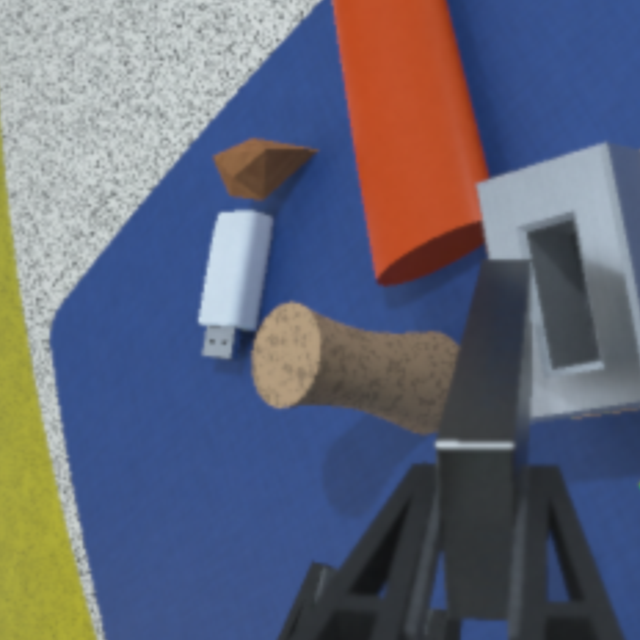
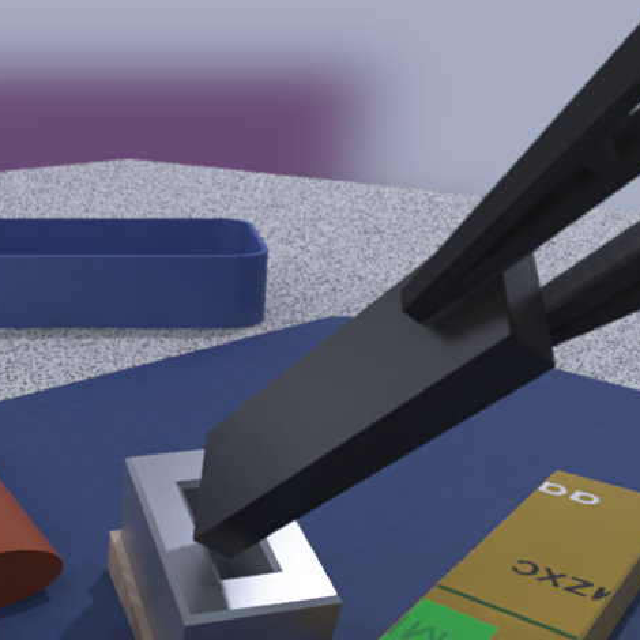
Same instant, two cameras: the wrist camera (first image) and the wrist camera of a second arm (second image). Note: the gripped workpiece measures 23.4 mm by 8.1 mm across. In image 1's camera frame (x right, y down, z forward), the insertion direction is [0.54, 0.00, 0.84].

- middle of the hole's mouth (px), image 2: (226, 524)
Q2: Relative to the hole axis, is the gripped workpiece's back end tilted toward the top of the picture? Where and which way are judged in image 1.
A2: no
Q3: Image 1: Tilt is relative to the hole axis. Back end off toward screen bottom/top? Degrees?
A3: Toward screen bottom, 20.4°
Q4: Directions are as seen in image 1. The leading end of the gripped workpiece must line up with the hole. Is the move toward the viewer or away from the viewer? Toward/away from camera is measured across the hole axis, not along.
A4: toward
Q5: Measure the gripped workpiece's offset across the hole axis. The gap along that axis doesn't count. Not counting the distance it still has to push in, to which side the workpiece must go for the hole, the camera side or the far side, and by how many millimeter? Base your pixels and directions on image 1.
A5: To the camera side, 4.0 mm.
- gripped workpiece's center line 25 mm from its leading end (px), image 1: (499, 388)
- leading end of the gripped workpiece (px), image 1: (507, 324)
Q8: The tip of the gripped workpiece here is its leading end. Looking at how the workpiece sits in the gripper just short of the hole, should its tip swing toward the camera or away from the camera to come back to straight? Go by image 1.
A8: Its tip should swing 28.8° toward the camera.
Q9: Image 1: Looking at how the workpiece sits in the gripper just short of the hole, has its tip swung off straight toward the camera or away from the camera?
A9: Its tip has swung 28.8° away from the camera.
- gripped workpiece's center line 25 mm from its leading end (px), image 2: (313, 427)
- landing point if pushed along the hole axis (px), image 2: (210, 540)
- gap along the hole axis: 11.2 mm
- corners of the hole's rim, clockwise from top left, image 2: (182, 484), (231, 479), (275, 568), (221, 575)
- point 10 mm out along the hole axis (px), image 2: (233, 483)
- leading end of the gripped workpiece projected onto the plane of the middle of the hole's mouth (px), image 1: (542, 320)
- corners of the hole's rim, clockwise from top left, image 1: (522, 232), (570, 218), (597, 362), (548, 370)
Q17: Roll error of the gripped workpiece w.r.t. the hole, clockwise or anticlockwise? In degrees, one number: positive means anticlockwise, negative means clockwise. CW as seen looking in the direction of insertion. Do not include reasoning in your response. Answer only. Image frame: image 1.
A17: -17.2
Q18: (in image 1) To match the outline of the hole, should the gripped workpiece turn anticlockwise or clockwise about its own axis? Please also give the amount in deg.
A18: anticlockwise, 17.2°
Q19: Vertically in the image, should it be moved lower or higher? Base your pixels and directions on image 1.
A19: Higher
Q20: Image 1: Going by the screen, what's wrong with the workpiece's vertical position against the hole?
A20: It's low
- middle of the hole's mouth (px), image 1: (559, 295)
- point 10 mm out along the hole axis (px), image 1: (528, 298)
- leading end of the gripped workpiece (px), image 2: (217, 494)
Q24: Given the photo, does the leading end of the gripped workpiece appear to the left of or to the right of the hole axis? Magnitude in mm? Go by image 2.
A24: left, 2.5 mm
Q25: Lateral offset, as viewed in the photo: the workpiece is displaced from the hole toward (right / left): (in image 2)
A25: Left
